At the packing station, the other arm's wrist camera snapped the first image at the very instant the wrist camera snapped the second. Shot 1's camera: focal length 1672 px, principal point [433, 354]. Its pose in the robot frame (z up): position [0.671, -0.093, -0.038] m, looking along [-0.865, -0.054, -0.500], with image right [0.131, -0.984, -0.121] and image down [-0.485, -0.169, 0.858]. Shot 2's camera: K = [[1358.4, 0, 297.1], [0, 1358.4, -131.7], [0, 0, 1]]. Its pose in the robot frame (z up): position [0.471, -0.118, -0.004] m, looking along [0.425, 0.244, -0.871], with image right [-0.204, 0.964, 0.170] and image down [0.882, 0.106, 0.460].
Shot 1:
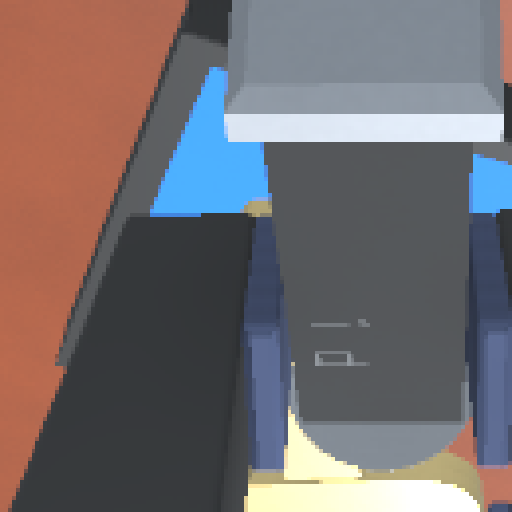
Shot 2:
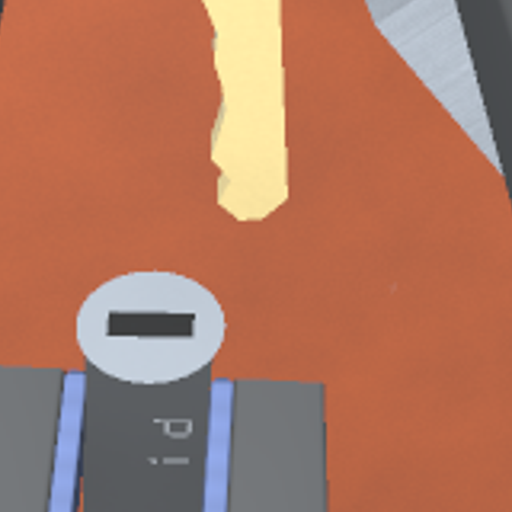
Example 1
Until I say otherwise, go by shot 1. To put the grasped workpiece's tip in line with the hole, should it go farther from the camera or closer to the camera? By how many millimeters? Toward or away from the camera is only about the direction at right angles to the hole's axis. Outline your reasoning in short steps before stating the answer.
Shot 1: tip at [263, 211], hole at [382, 385]
Shot 2: tip at [250, 208], hole at [150, 324]
Let g be the gap along the axis, d the offset away from shot 1's camera, and s the offset to the right in shot 1
s ≈ -7.5 mm
In shot 1 it looks -13.9 mm out along the axis: 0.49 g - 0.87 d - 0.06 s = -13.9
In shot 2 it looks 11.4 mm out along the axis: 0.7 g + 0.71 d + 0.1 s = 11.4
Solving: g = 0.4 mm, d = 16.7 mm
So: 16.7 mm closer
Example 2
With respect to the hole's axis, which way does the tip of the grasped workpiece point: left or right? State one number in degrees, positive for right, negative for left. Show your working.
Tip at [263, 211]
30 mm back along its center line: [323, 446]
If it were straight, that would be at [290, 397]
The difference has a component of 27.8 px right
At about 10.9 px/mm, that's 27.8 / 10.9 = 2.6 mm
Its tail end leans asin(2.6 / 30) = 5° that way, so its tip points left
So: -5
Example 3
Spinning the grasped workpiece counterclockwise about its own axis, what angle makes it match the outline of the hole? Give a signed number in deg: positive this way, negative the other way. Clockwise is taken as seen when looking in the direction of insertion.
-1
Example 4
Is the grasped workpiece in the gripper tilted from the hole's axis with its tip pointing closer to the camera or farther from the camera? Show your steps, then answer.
Tip at [263, 211]
30 mm back along its center line: [323, 446]
If it were straight, that would be at [290, 397]
The difference has a component of 55.9 px closer to the camera
At about 9.6 px/mm, that's 55.9 / 9.6 = 5.8 mm
Its tail end leans asin(5.8 / 30) = 11° that way, so its tip points farther from the camera
So: Farther
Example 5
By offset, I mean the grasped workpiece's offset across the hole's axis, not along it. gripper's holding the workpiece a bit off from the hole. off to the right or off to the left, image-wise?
to the left
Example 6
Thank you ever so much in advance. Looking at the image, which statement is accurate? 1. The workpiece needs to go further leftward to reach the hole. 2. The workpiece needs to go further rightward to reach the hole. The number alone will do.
2
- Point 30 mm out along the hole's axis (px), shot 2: [161, 56]
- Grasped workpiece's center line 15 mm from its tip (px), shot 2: [243, 109]
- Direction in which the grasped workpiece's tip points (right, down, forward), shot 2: [0.02, 0.79, 0.61]
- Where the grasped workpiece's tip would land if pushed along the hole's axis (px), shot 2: [250, 212]
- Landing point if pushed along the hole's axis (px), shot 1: [262, 208]
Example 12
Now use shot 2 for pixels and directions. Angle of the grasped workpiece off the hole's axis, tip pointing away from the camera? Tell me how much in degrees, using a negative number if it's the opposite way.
11
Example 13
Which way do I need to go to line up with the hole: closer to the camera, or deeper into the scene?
Closer to the camera.
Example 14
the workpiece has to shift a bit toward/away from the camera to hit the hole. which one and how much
toward, 15.9 mm
